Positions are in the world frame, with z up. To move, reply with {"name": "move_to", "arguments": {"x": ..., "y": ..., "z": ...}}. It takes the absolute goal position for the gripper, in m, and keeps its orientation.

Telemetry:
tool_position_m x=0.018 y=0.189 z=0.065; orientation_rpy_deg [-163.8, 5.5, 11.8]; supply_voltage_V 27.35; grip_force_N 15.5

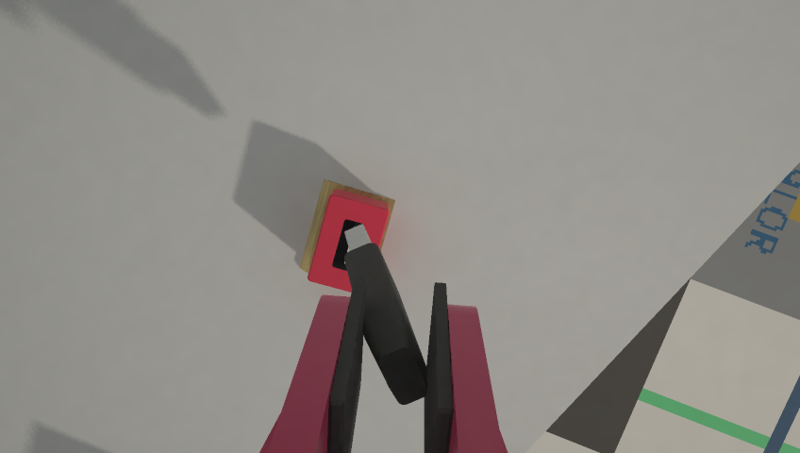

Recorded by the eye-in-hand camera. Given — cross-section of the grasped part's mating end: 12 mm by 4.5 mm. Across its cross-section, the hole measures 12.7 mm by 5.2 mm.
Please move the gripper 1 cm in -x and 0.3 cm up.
{"name": "move_to", "arguments": {"x": 0.008, "y": 0.189, "z": 0.068}}

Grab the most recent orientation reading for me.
[-163.8, 5.5, 11.8]
